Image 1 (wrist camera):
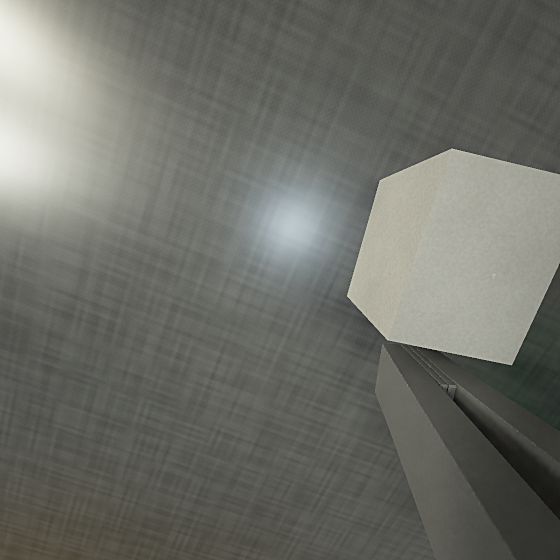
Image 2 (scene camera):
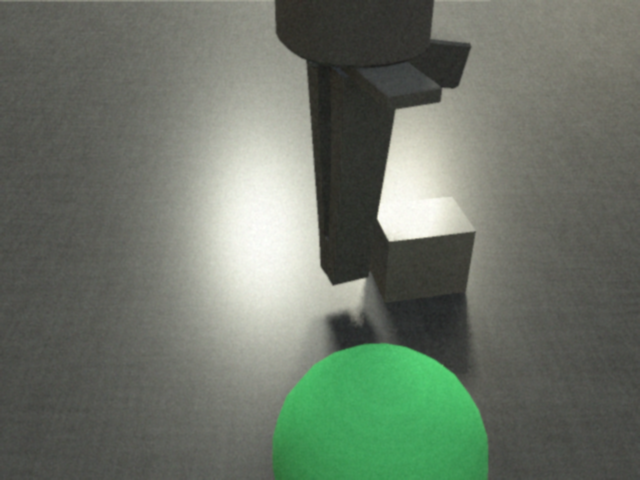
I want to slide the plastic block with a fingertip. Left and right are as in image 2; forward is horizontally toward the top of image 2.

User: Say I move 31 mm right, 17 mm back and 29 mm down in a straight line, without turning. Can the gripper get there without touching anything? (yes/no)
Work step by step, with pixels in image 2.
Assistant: Path of the gripper's tip: (344, 271) to (405, 338)
Height above the table: 15 mm to -15 mm
After 15 mm, a finger hits the plastic block at (389, 241).
Answer: no
